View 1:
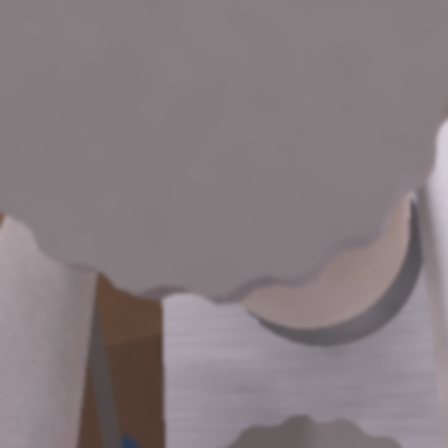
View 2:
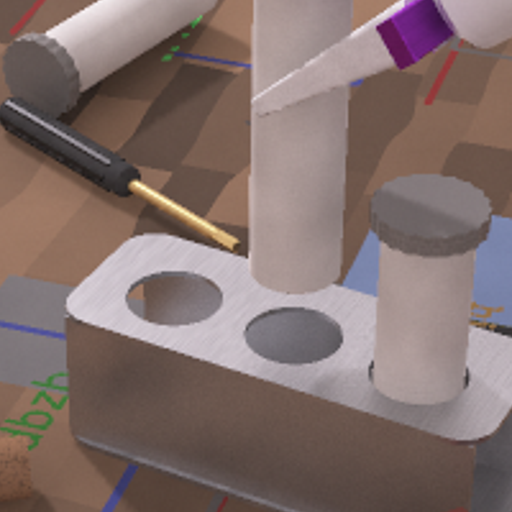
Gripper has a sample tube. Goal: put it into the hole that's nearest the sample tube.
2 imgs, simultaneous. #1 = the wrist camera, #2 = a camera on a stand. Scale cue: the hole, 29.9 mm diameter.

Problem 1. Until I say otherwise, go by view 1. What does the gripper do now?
It's lined up and straight, so push it straight in.
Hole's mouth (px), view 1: (322, 243)
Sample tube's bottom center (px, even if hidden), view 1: (306, 224)
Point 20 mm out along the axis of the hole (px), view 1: (314, 227)
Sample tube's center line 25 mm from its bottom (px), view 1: (292, 198)
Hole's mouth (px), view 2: (294, 335)
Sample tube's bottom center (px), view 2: (294, 270)
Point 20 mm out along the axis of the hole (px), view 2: (295, 279)
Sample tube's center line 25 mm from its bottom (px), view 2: (297, 198)
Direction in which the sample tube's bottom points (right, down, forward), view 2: [-0.03, 0.82, 0.58]
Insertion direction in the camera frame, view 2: [-0.03, 0.82, 0.58]
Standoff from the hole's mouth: 23.6 mm
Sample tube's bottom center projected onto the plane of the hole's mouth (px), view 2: (292, 336)
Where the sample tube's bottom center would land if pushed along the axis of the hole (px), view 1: (317, 243)
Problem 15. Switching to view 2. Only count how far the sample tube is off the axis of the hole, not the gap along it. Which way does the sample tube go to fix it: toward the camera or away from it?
Away from the camera, 0.7 mm.
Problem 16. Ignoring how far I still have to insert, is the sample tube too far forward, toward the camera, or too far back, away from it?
It's too far forward.
